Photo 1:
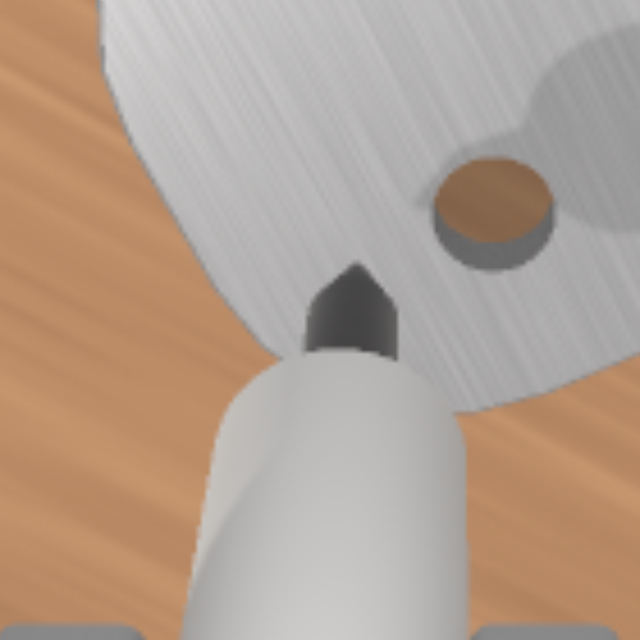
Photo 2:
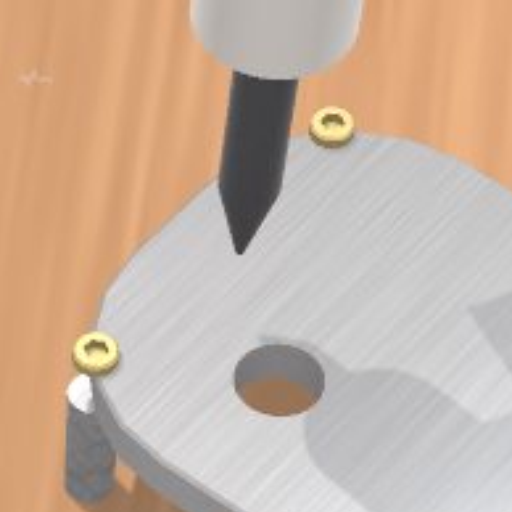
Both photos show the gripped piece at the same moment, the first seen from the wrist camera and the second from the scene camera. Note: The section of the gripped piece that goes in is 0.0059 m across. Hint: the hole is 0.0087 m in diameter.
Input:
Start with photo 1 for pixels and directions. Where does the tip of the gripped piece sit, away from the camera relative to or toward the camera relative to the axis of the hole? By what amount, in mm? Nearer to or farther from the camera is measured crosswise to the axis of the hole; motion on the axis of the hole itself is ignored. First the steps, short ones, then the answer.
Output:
Photo 1: tip at (357, 268), hole at (493, 215)
Photo 2: tip at (239, 251), hole at (279, 380)
Let g be the gap along the axis, d the offset away from photo 1's camera, and s the offset to the right in photo 1
s ≈ -9.2 mm
In photo 1 it looks 3.2 mm out along the axis: 0.4 g + 0.91 d + 0.06 s = 3.2
In photo 2 it looks 11.3 mm out along the axis: 0.64 g - 0.39 d - 0.66 s = 11.3
Solving: g = 8.4 mm, d = 0.4 mm
Final answer: 0.4 mm away
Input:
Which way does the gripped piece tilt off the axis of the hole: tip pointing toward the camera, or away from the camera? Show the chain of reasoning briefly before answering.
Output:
Tip at (357, 268)
30 mm back along its center line: (339, 473)
If it were straight, that would be at (340, 490)
The difference has a component of 16.9 px toward the camera
At about 15.31 px/mm, that's 16.9 / 15.31 = 1.1 mm
Its tail end leans asin(1.1 / 30) = 2° that way, so its tip points away from the camera
Final answer: Away
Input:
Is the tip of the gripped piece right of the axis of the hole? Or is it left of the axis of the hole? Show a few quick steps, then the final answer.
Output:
Tip at (357, 268), hole at (493, 215)
Gap along the axis ≈ 8.4 mm
Pushed straight in, it lands at (361, 217)
Its miss has a component of 132.4 px left
Scale that way ≈ 14.38 px/mm
Offset = 132.4 / 14.38 = 9.2 mm
Final answer: Left
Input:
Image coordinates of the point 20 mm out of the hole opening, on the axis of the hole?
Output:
(497, 343)
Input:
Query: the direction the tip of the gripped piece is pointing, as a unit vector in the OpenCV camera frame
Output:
[0.00, -0.48, 0.88]
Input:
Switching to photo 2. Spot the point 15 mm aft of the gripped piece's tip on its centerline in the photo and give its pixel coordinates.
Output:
(256, 134)
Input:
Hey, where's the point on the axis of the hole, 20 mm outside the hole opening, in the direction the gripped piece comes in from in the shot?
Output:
(297, 234)
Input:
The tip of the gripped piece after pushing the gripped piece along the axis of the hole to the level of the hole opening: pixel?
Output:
(233, 311)
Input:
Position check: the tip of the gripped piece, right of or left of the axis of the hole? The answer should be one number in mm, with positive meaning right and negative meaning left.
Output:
-5.0
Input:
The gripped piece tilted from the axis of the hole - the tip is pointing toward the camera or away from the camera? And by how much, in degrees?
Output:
1 degree toward
